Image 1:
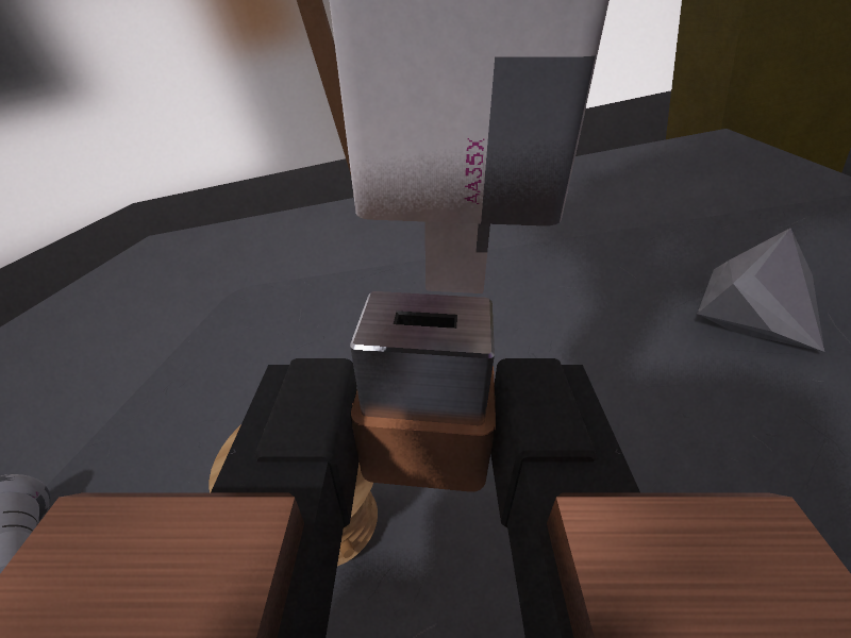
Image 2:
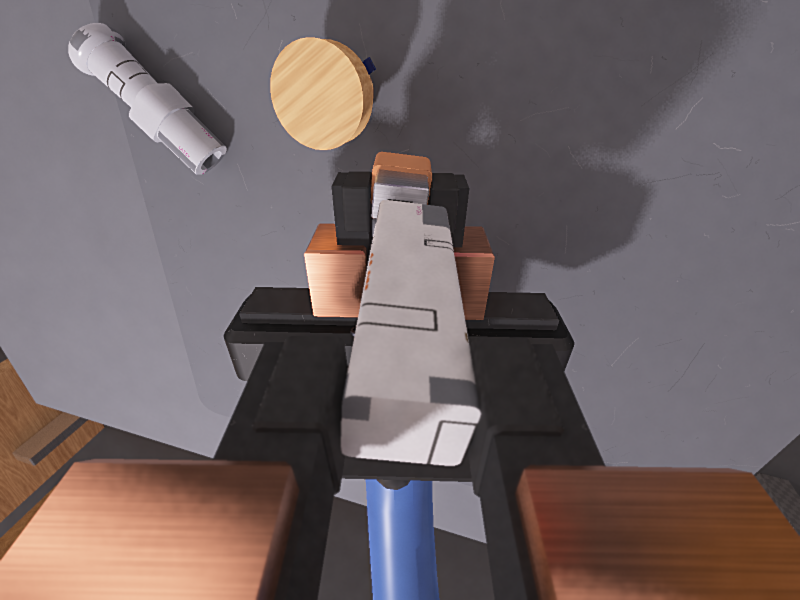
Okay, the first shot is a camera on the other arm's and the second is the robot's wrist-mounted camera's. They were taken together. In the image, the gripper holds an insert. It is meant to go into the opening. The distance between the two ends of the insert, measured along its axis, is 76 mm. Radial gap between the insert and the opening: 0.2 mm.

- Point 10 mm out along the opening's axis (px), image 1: (425, 248)
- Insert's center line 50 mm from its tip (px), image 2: (408, 316)
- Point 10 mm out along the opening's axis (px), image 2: (398, 218)
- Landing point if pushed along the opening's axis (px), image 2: (410, 204)
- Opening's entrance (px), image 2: (399, 204)
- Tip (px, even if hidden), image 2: (410, 210)
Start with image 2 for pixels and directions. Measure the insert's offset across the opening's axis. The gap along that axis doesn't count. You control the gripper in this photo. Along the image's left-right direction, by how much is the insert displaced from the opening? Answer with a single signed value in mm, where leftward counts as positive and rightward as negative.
-3.4 mm
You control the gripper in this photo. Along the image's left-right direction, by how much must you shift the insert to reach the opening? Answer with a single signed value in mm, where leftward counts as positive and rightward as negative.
+3.4 mm
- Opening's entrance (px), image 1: (425, 319)
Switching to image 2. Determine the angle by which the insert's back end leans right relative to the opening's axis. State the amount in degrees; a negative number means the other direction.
-0.4
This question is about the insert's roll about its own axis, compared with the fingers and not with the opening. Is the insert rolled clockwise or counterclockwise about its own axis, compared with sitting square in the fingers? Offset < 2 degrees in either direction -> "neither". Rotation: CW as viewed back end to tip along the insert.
Clockwise
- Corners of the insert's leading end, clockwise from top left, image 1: (427, 283), (483, 286), (483, 293), (425, 291)
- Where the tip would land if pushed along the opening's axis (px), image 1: (453, 318)
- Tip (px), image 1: (454, 288)
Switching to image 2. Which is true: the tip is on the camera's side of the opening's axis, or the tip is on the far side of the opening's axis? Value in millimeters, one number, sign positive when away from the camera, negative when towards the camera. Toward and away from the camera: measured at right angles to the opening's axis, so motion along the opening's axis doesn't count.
-0.1
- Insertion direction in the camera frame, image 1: [0.00, 0.78, 0.63]
